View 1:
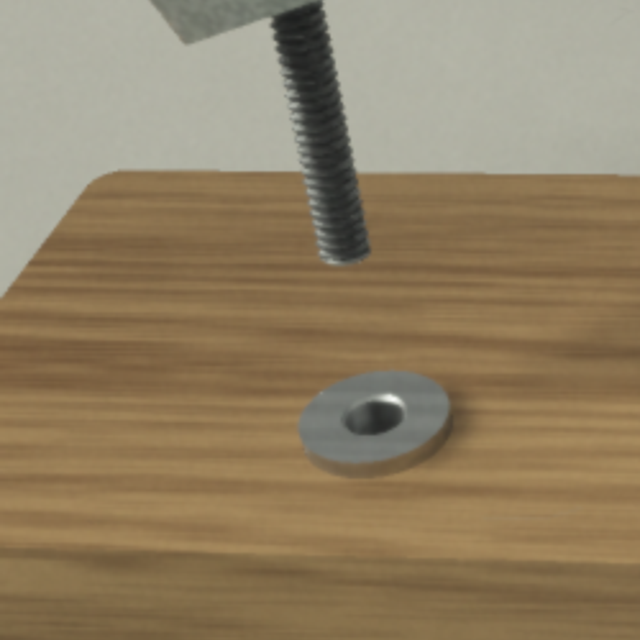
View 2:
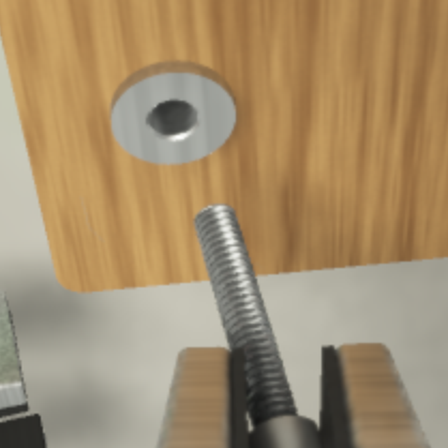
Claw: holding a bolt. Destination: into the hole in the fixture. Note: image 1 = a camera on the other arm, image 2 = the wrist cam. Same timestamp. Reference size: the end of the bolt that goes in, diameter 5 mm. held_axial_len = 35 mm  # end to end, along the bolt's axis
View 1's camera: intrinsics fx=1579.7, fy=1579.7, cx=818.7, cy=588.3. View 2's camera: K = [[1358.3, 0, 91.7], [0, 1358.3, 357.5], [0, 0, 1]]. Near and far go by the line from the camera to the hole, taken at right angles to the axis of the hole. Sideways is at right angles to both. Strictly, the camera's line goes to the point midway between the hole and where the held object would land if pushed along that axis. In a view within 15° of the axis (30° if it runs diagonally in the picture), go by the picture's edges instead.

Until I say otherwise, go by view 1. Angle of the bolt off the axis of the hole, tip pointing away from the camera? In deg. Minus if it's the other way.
-7
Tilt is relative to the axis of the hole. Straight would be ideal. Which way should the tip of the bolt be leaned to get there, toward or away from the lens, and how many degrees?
Away from the lens, 7°
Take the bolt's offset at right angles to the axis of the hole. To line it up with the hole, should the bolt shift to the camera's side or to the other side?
the camera's side
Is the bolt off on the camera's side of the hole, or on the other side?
the other side
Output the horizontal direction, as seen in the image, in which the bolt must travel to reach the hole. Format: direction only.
left
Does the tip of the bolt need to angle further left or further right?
Further right
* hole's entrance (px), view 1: [374, 415]
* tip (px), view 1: [346, 255]
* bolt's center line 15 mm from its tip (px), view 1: [314, 100]
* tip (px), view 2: [214, 217]
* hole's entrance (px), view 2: [173, 120]
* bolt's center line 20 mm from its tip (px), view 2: [255, 356]
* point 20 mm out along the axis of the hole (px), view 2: [183, 245]
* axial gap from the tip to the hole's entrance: 16.3 mm
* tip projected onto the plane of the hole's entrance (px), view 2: [204, 116]
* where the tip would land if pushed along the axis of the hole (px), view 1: [383, 392]
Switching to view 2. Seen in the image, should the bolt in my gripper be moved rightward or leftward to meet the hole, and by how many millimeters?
Leftward, 3.7 mm
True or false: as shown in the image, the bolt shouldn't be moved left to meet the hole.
False
